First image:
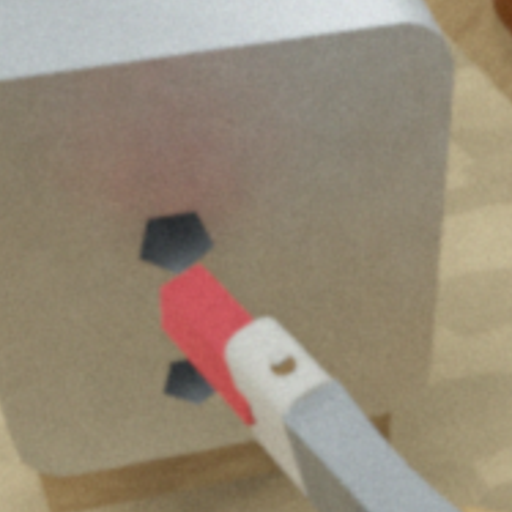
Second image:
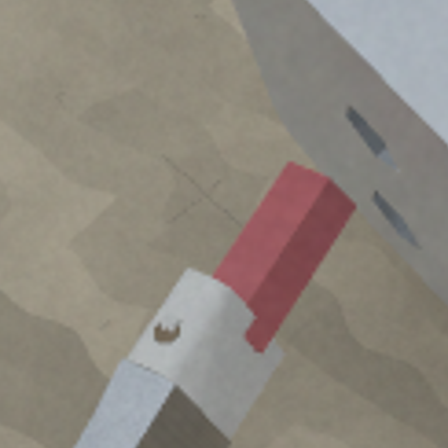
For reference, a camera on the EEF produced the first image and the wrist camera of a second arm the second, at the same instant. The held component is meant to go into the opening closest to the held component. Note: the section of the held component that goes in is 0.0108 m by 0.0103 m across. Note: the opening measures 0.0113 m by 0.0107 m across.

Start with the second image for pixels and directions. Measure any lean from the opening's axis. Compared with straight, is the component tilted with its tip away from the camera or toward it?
It's tilted with its tip away from the camera.
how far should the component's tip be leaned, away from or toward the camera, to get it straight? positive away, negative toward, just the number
-9°
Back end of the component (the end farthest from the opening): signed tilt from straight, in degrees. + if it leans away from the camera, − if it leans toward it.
-9°
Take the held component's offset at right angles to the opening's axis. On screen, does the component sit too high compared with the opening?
No
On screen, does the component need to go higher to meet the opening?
Yes
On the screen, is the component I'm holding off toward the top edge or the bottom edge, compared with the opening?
bottom
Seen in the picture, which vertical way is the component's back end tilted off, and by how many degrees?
Down, 18°
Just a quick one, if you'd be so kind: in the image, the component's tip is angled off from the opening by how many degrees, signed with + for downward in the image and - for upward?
-18°
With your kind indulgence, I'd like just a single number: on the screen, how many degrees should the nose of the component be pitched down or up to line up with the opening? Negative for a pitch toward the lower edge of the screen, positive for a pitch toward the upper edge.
-18°
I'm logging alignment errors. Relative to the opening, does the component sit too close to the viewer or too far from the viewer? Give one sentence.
It sits too far from the viewer.
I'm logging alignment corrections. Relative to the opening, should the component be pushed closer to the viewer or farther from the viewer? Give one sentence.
It should be pushed closer to the viewer.
